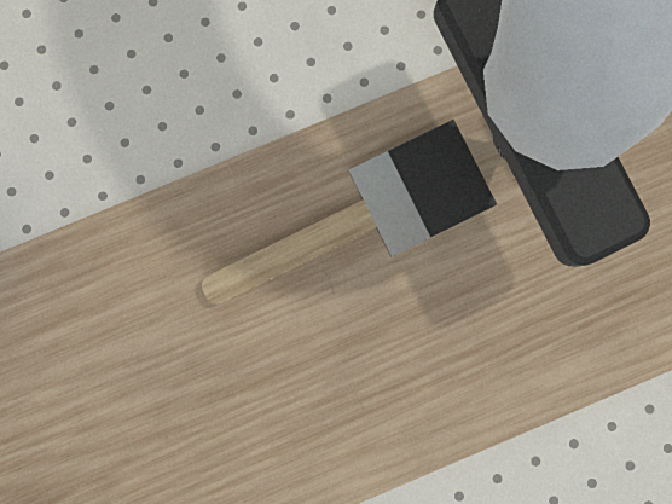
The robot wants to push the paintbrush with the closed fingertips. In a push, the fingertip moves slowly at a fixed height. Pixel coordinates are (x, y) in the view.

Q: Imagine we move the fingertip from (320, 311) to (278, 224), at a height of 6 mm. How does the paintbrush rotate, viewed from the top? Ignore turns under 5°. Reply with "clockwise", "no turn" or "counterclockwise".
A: clockwise

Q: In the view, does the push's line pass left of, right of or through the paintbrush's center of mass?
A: Left of it

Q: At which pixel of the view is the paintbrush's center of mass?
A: (374, 211)
